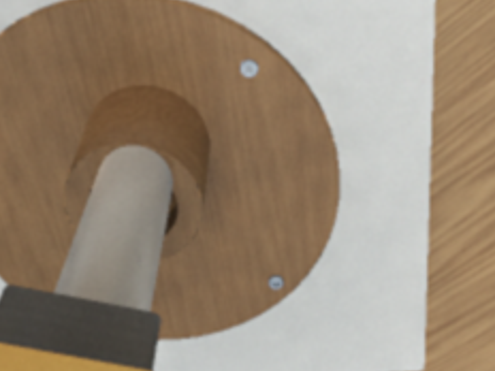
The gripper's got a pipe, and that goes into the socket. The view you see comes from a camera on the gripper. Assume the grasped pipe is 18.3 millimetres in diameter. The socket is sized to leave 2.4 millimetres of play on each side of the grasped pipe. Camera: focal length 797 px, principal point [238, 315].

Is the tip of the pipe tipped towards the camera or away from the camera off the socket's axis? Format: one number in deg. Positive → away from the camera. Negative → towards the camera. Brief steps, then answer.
If it were straight, the pipe would be seen about 32° from end-on
It's seen about 26° from end-on
Its tail end leans 32 - 26 = 6° towards the camera, so its tip points away from the camera
So: 6

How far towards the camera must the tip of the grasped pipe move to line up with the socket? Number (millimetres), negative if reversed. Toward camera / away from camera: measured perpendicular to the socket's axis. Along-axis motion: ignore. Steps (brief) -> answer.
Tip at [135, 180], socket at [133, 207]
Gap along the axis ≈ 1.1 mm
Pushed straight in, it lands at [136, 178]
Its miss has a component of 28.6 px towards the camera
Scale that way ≈ 3.35 px/mm
Offset = 28.6 / 3.35 = 8.5 mm
So: -8.5
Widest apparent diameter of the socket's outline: 91 px
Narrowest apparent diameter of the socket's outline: 75 px
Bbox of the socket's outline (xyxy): [88, 167, 178, 243]
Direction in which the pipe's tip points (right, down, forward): [0.01, -0.57, 0.82]
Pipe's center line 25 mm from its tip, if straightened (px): [121, 238]
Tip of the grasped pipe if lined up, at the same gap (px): [132, 209]
